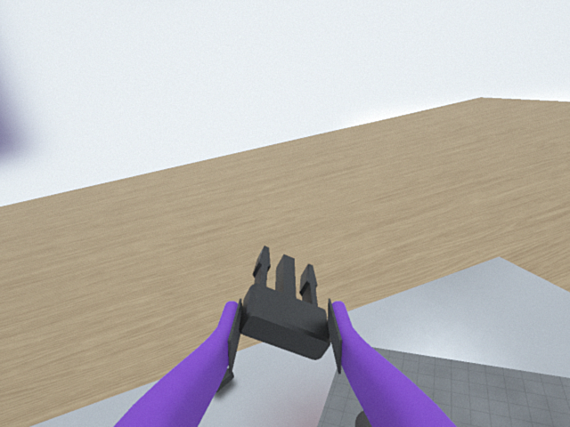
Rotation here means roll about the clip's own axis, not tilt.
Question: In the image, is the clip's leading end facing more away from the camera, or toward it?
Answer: Away

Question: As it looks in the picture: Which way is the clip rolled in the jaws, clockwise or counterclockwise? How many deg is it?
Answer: Clockwise, 26°

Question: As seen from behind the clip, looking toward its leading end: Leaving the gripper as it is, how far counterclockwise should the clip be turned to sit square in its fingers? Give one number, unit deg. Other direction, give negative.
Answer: 26
